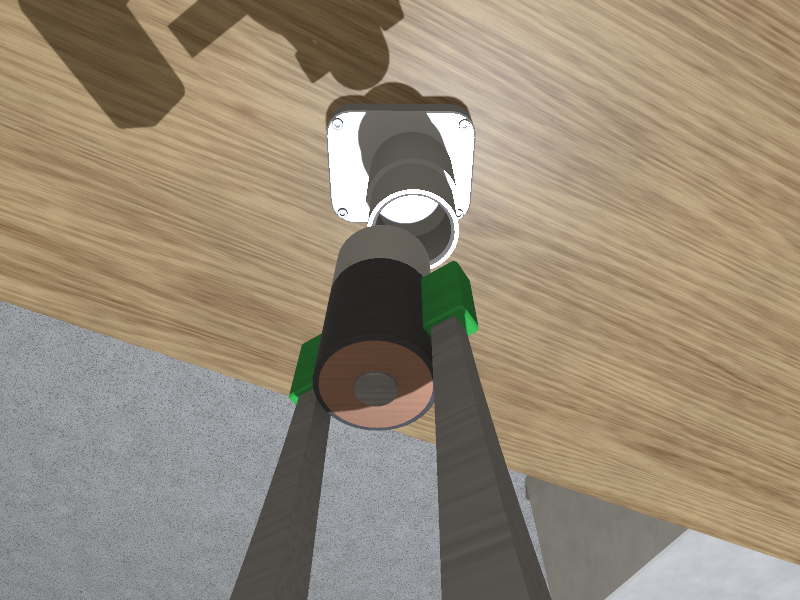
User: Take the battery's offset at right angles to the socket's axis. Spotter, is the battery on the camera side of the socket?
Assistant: Yes

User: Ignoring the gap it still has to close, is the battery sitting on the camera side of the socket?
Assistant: Yes

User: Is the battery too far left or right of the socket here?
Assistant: left
